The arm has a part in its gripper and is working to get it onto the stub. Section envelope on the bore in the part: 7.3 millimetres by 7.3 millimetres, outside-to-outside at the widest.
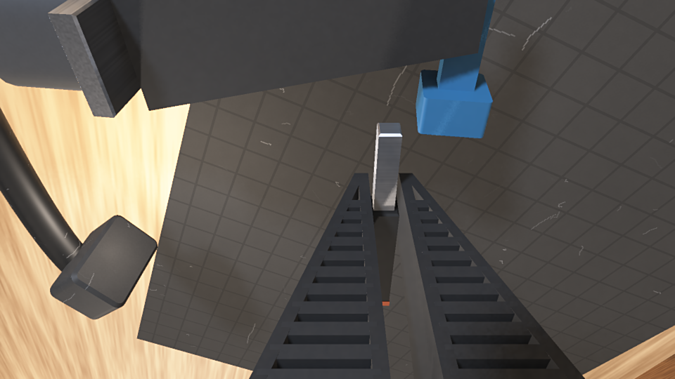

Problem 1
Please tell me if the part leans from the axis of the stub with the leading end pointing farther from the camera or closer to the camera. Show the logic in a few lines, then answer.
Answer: If it were straight, the part would be seen about 58° from end-on
It's seen about 61° from end-on
Its rear end leans 61 - 58 = 3° farther from the camera, so its leading end points closer to the camera
Answer: closer

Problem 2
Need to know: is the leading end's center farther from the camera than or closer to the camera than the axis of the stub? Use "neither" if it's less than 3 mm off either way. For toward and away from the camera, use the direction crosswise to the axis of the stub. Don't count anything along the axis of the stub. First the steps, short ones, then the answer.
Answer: Leading end at (447, 120), stub at (389, 128)
Gap along the axis ≈ 1.9 mm
Pushed straight on, it lands at (446, 125)
Its miss has a component of 8.8 px farther from the camera
Scale that way ≈ 1.83 px/mm
Offset = 8.8 / 1.83 = 4.8 mm
Answer: farther

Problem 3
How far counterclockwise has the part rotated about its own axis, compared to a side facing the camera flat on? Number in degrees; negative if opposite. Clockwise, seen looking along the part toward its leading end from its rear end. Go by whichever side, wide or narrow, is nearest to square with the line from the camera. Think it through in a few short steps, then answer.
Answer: Across its leading end, its midline runs from (416, 118) to (479, 122)
Square to the camera, that would run from (416, 115) to (479, 125)
So it's rolled about 11° counterclockwise
Answer: 11

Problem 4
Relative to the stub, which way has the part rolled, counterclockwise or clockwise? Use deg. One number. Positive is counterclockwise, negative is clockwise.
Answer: -5

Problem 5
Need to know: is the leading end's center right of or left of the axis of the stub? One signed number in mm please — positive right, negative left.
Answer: 16.7

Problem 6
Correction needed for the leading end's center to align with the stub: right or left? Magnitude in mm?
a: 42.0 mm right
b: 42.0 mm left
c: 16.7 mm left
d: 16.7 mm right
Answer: c

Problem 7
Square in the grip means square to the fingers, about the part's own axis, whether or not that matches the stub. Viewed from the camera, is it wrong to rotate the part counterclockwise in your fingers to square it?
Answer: Yes

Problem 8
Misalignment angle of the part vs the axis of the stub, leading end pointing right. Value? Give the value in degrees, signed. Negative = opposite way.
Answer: -1
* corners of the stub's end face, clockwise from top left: (379, 122), (398, 122), (400, 133), (380, 133)
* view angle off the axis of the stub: 57°
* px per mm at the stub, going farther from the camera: 1.9
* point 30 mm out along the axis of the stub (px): (398, 30)
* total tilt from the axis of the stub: 3°
